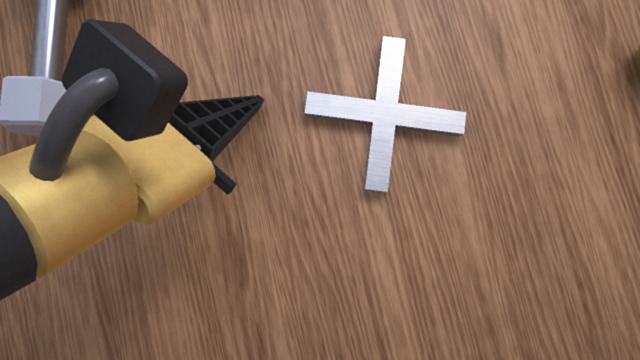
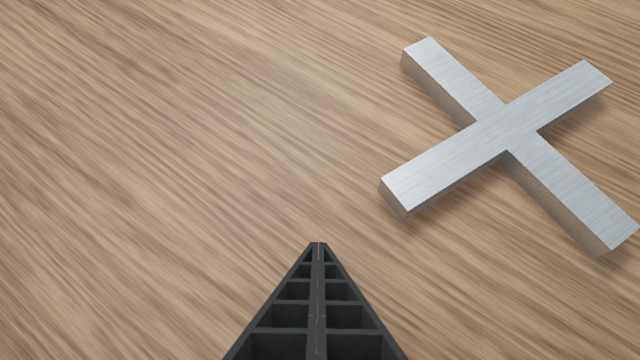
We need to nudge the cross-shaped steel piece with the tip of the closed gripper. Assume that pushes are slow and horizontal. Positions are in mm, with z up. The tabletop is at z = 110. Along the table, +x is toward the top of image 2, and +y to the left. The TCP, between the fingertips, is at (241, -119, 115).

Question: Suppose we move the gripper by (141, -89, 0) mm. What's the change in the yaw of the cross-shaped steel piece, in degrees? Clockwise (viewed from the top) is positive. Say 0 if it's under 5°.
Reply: 56

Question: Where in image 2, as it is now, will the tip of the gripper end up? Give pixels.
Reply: (461, 34)
